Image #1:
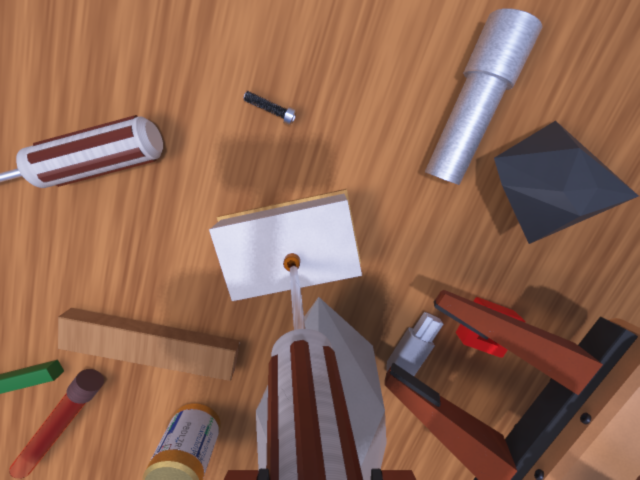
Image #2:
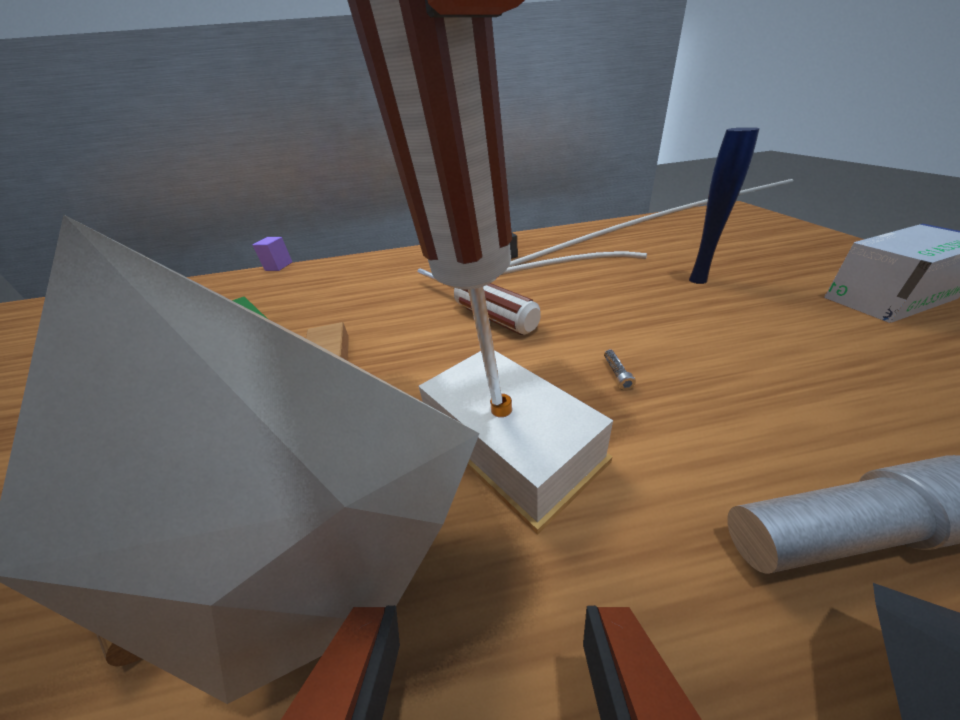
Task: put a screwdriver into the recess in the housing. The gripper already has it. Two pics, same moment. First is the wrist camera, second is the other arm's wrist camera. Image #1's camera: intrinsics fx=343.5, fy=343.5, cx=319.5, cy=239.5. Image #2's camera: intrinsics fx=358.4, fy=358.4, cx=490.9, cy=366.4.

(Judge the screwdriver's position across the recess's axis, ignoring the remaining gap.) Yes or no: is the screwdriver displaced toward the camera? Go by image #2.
Yes
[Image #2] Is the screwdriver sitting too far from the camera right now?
No
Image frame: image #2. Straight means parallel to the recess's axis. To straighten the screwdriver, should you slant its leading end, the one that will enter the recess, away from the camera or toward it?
toward
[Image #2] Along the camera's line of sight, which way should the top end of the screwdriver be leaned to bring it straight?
Away from the camera
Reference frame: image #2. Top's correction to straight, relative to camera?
9° away from the camera.
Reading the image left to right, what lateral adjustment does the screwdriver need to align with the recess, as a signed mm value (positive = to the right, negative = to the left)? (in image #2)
+1.4 mm
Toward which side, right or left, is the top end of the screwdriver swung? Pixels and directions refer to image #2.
left
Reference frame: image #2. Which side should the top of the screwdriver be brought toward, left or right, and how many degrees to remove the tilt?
Right, 4°
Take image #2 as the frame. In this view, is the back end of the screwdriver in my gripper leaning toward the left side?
Yes
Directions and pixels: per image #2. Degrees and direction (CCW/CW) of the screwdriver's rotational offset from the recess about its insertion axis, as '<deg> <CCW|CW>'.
12 CW
